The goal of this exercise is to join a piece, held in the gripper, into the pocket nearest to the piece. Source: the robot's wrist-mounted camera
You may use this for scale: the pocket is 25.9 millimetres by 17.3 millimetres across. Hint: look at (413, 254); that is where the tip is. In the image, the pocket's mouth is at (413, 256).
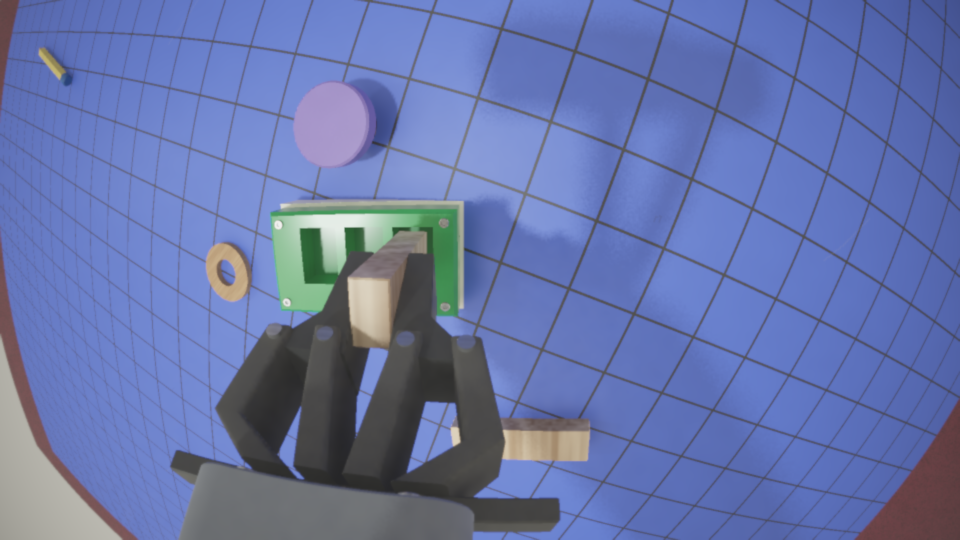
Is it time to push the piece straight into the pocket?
Yes. It's lined up and straight, so guide it straight in.

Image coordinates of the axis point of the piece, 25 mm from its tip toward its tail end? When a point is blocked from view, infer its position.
(402, 269)

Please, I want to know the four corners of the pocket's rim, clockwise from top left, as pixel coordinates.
(392, 226), (432, 226), (434, 286), (394, 285)

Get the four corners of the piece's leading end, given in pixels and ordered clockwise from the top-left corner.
(401, 232), (425, 232), (425, 276), (401, 275)

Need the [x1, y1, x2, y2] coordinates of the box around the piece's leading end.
[401, 232, 425, 276]

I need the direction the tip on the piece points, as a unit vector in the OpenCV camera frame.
[0.03, -0.25, 0.97]

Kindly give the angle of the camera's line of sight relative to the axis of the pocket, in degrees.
17

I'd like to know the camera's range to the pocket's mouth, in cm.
18.0 cm

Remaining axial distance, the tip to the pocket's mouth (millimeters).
0.3 mm

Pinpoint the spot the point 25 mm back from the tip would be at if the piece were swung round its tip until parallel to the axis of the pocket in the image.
(402, 270)

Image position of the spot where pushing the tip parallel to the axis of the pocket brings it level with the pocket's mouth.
(413, 254)
